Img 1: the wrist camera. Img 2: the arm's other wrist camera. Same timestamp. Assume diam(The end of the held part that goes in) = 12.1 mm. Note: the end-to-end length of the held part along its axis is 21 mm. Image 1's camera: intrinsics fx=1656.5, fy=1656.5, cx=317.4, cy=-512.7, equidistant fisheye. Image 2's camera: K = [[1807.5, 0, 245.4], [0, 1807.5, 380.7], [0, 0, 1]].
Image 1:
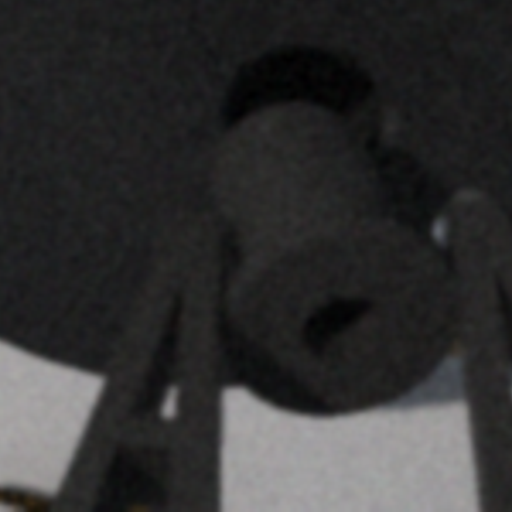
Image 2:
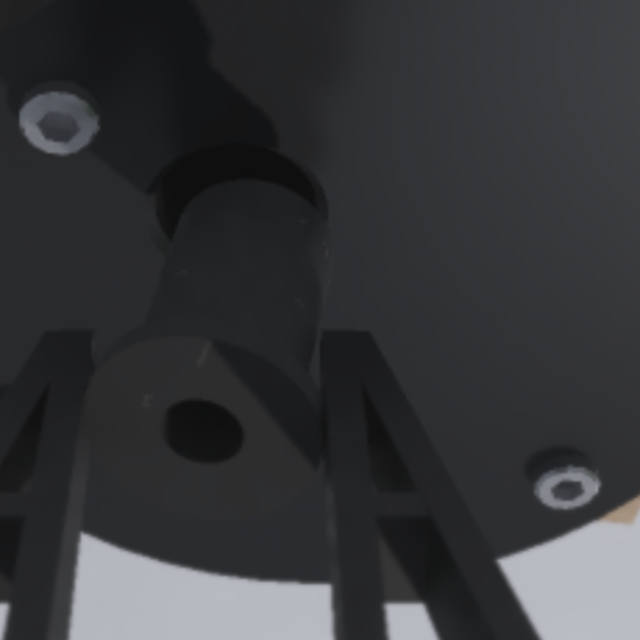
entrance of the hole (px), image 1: (306, 123)
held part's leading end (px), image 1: (289, 167)
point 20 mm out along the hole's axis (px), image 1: (309, 244)
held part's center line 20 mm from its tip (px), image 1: (340, 319)
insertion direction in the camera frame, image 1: [-0.01, -0.07, 1.00]
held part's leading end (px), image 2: (255, 246)
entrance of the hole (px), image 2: (235, 214)
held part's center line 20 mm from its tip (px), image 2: (205, 420)
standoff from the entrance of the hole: 5 mm
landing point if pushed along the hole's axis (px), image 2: (254, 201)
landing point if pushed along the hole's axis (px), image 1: (289, 139)
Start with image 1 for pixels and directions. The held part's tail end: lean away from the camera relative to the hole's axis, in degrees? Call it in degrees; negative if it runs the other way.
6
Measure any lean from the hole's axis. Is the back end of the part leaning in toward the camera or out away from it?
away
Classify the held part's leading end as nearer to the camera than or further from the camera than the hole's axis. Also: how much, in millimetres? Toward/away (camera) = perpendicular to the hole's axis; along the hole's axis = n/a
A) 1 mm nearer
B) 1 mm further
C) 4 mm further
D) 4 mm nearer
B
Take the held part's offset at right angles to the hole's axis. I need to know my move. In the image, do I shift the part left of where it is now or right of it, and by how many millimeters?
Right of it, 1 mm
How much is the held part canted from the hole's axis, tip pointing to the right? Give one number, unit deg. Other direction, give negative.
-10
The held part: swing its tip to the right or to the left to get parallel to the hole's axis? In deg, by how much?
right, 10 deg
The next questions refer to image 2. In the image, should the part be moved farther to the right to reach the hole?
No
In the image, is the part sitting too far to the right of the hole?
Yes
